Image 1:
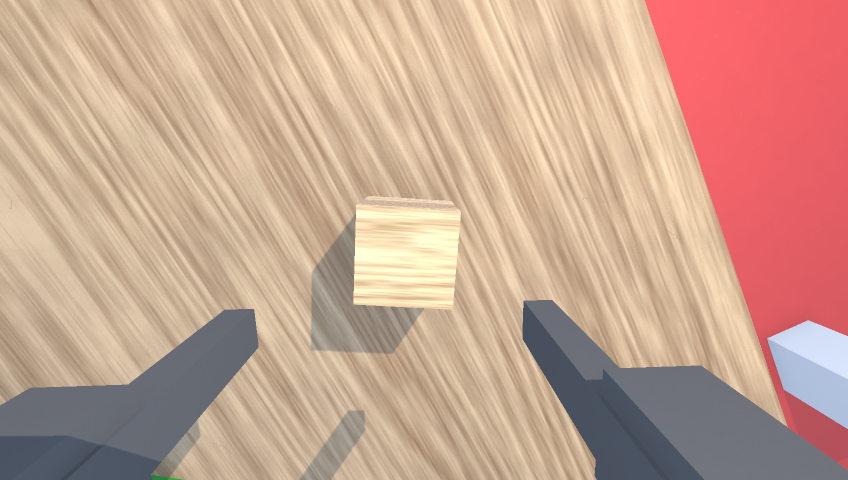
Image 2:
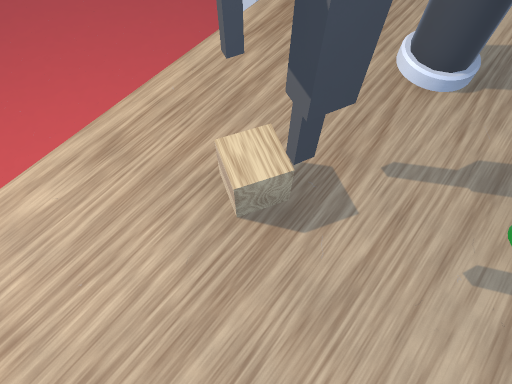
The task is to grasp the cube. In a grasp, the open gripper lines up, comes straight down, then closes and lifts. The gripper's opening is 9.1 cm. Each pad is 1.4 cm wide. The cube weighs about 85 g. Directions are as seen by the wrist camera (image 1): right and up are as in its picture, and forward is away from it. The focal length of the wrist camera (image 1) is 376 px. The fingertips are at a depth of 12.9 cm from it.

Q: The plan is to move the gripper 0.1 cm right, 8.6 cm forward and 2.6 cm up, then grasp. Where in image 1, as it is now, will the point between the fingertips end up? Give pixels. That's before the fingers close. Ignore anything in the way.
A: [405, 245]

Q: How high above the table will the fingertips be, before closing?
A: 2.8 cm

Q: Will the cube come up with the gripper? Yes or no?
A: Yes
